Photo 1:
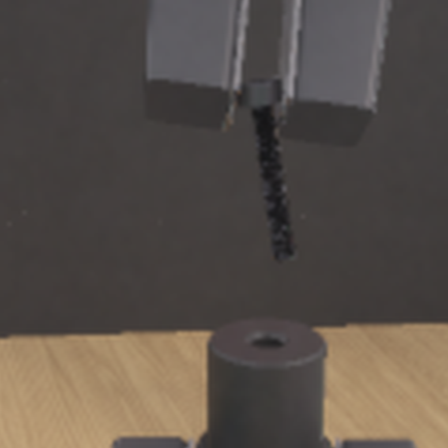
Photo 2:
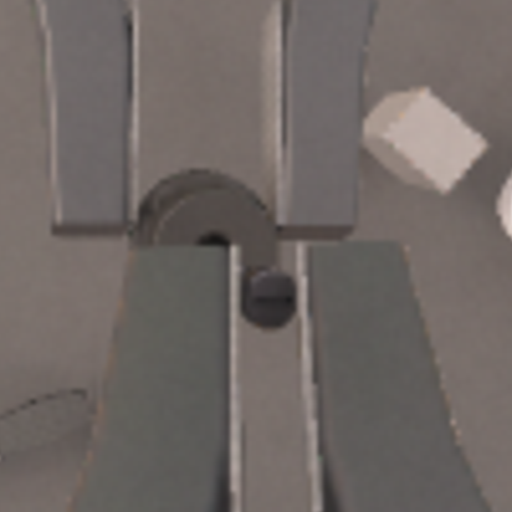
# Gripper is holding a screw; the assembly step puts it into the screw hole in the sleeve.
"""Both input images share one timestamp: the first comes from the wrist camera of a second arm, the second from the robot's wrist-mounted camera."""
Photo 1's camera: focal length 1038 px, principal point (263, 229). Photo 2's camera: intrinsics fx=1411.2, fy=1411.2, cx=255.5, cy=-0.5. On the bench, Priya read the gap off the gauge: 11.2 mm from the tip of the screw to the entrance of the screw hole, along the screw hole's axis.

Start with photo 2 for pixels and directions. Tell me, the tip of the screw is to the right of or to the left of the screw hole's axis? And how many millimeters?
Left, 2 mm

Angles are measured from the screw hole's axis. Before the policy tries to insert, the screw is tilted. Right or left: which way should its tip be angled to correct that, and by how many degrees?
Right, 9.9 degrees

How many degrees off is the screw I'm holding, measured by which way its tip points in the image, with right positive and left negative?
-9.9°

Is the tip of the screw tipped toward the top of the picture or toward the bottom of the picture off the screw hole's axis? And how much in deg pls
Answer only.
Up, 4.9°
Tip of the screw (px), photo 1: (284, 257)
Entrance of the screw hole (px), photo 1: (267, 339)
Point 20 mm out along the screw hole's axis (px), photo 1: (271, 187)
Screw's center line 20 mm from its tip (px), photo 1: (260, 97)
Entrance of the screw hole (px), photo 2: (216, 254)
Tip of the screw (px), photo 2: (210, 258)
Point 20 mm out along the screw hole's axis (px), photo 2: (236, 273)
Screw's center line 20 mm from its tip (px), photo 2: (265, 296)
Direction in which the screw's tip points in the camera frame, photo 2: [-0.30, -0.01, 0.95]
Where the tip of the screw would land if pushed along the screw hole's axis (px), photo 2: (200, 249)
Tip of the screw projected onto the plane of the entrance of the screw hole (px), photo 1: (282, 341)

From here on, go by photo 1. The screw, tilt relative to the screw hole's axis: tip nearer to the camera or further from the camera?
Nearer

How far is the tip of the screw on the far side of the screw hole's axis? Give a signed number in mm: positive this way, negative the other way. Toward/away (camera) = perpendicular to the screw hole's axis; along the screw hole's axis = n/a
-1

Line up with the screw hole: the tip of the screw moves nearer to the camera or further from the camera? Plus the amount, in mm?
Further, 1 mm

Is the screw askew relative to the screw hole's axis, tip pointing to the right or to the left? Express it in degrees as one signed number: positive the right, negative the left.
+10.1
